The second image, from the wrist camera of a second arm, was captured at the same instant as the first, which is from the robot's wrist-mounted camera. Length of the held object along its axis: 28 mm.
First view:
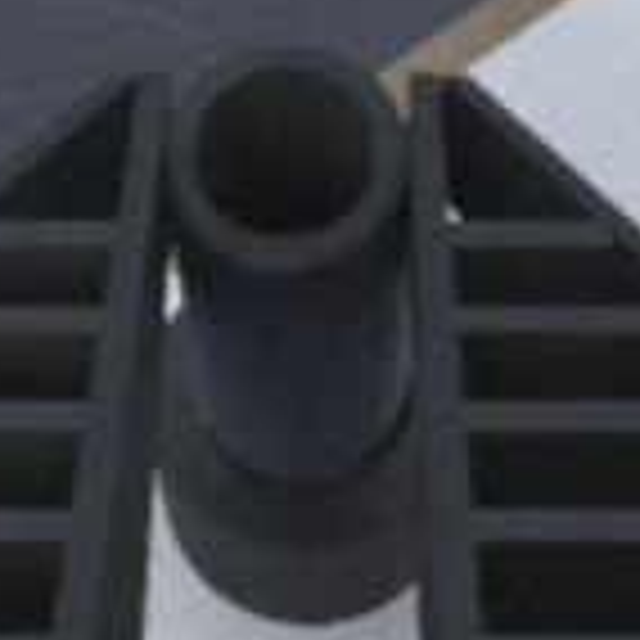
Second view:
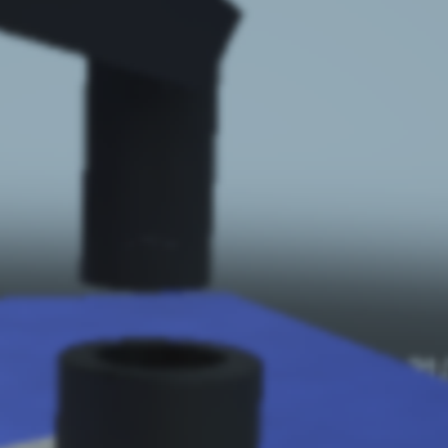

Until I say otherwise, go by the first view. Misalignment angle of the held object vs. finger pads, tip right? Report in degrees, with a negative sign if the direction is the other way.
1

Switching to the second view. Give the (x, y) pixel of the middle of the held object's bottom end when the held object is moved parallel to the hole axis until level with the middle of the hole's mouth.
(142, 355)

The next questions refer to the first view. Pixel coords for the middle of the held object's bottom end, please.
(300, 373)

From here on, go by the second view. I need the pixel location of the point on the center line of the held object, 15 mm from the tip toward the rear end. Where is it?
(150, 117)

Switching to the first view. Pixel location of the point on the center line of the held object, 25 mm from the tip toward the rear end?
(286, 177)

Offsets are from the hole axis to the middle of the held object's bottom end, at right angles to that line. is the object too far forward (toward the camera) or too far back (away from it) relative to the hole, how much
too far forward, 1.7 mm

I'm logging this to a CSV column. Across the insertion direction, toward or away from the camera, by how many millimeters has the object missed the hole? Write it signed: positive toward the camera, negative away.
1.7

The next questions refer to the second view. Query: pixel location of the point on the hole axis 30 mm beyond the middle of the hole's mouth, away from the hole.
(173, 25)

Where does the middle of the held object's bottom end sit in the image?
(145, 282)

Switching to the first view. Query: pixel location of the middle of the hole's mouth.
(306, 390)

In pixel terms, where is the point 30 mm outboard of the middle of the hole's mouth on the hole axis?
(290, 164)

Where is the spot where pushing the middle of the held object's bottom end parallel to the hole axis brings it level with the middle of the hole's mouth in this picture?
(303, 418)

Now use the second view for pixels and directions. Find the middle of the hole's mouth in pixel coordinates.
(160, 355)
